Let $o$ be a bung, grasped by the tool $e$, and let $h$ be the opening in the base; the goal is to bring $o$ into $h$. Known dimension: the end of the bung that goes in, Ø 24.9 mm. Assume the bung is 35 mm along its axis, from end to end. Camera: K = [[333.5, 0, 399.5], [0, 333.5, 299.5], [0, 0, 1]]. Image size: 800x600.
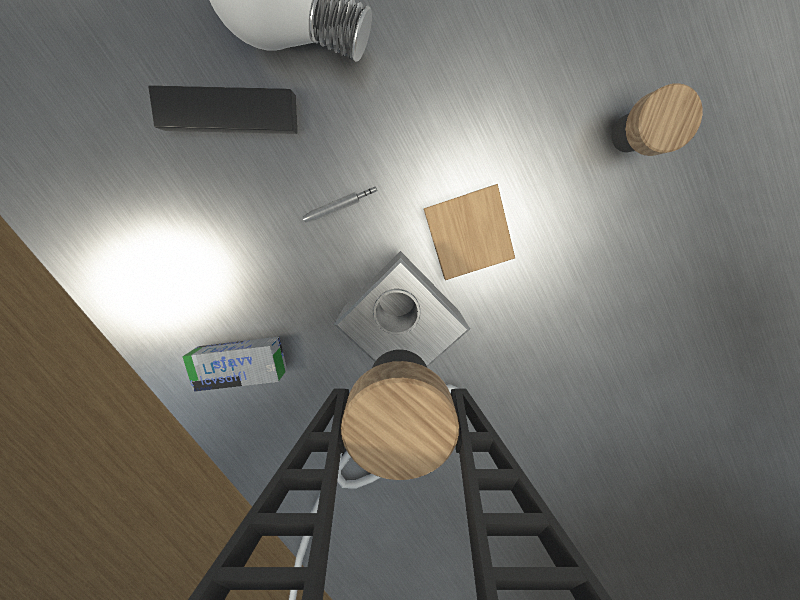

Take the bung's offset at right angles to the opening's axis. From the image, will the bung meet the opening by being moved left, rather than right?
Yes

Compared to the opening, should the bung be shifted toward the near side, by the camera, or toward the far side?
Toward the near side, 4.3 mm.

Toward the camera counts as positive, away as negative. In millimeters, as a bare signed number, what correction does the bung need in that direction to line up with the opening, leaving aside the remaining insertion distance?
4.3
